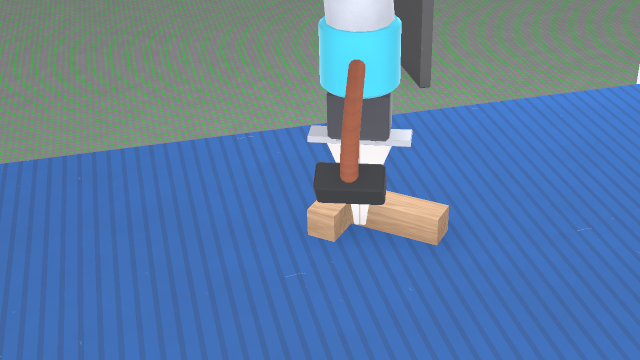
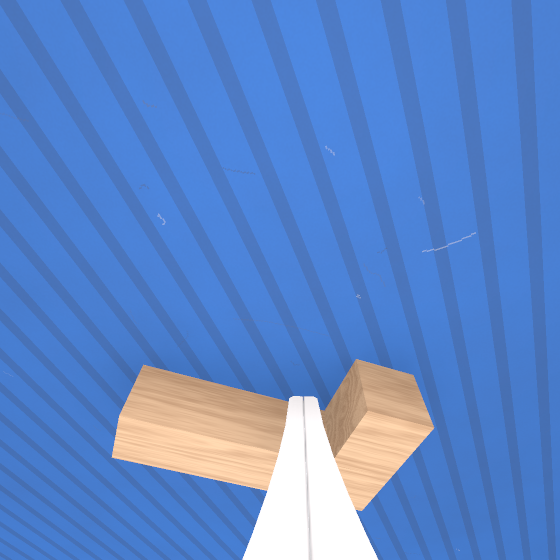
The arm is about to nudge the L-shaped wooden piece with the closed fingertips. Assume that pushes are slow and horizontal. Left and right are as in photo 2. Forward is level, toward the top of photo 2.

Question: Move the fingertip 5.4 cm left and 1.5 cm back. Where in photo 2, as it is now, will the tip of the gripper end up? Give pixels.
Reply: (172, 423)

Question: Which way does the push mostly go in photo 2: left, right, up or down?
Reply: left

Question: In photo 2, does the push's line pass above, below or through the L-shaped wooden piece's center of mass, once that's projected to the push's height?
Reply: Above it

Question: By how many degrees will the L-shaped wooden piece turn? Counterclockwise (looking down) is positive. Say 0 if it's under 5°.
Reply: 9
